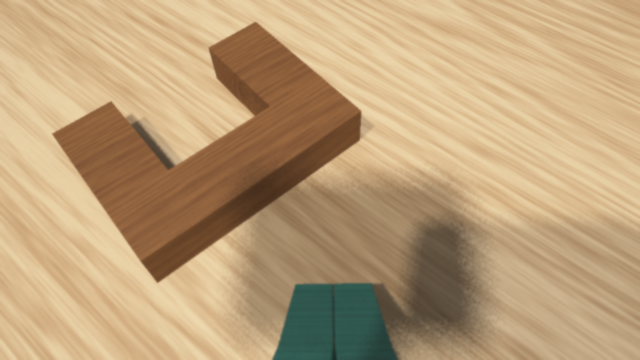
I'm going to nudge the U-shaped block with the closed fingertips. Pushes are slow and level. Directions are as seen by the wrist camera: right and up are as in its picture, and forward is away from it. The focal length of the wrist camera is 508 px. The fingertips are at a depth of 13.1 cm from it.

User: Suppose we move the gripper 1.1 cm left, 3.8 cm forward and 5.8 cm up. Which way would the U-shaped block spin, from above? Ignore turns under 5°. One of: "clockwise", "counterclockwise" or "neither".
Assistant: counterclockwise
